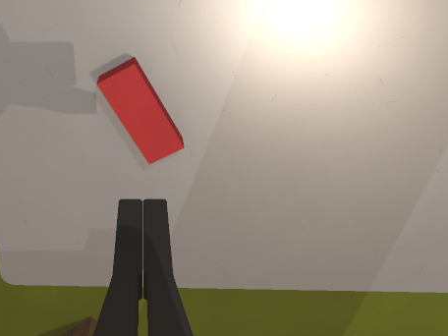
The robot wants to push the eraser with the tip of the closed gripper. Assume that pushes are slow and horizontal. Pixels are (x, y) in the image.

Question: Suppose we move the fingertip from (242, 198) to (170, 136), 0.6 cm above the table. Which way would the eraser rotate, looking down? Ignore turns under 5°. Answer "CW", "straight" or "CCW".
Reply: straight
